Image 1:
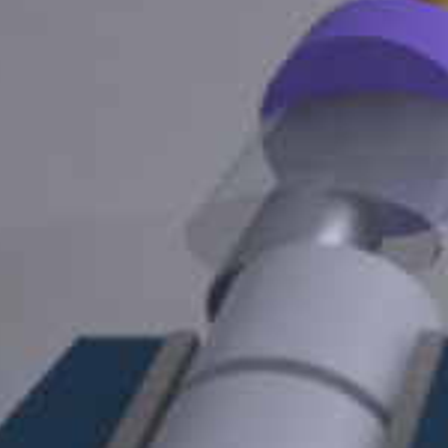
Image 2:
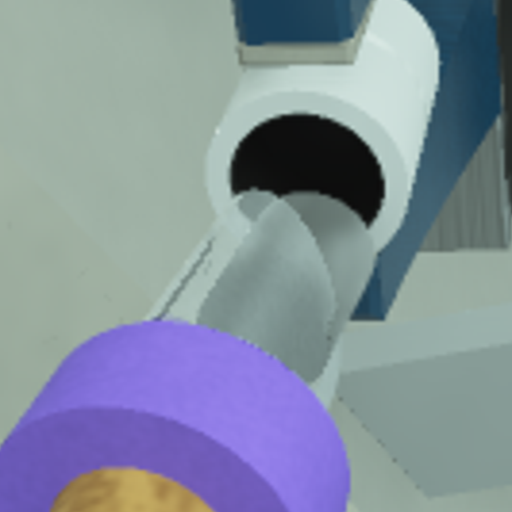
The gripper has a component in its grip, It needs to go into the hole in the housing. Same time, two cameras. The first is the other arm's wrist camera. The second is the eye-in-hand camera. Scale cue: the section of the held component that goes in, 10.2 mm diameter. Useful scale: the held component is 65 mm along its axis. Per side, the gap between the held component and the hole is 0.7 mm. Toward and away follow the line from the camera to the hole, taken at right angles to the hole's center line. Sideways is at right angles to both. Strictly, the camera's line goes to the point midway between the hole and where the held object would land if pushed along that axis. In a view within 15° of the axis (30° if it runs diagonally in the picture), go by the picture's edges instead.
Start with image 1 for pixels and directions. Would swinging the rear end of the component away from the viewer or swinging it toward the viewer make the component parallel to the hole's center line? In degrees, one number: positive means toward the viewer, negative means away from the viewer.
6
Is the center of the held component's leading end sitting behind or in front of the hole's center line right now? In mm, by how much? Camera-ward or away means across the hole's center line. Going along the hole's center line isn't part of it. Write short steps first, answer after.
Image 1: tip at (269, 317), hole at (335, 326)
Image 2: tip at (315, 245), hole at (306, 183)
Let g be the gap along the axis, d the offset away from image 1's camera, and s the offset to the right in image 1
s ≈ -4.7 mm
In image 1 it looks -1.0 mm out along the axis: 0.72 g - 0.69 d - 0.02 s = -1.0
In image 2 it looks 4.5 mm out along the axis: 0.51 g + 0.68 d - 0.54 s = 4.5
Solving: g = 0.7 mm, d = 2.3 mm
Final answer: Behind, 2.3 mm
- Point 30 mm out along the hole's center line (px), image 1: (424, 102)
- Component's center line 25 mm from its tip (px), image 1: (362, 156)
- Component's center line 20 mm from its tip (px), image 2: (234, 386)
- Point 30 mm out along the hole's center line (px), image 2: (228, 403)
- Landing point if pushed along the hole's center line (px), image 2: (317, 240)
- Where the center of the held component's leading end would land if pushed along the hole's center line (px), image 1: (266, 324)
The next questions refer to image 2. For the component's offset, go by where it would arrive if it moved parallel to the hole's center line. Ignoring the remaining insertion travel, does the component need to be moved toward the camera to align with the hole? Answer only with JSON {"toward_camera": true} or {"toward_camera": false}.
{"toward_camera": true}
